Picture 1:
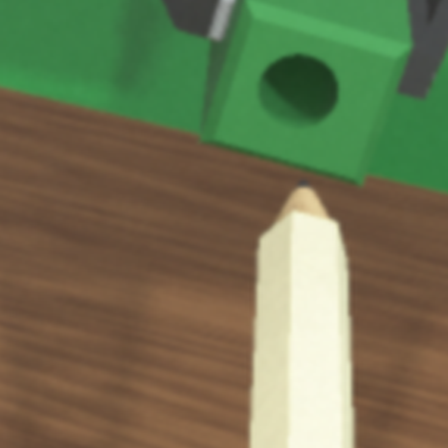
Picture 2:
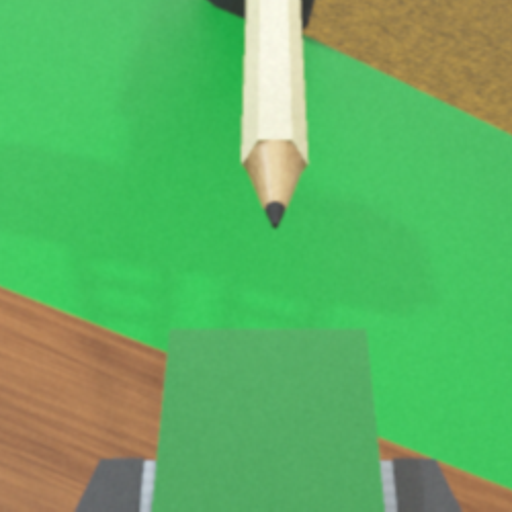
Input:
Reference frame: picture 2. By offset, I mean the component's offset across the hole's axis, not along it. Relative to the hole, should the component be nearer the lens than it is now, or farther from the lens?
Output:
Farther
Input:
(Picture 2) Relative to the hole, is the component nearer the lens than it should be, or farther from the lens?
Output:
Nearer
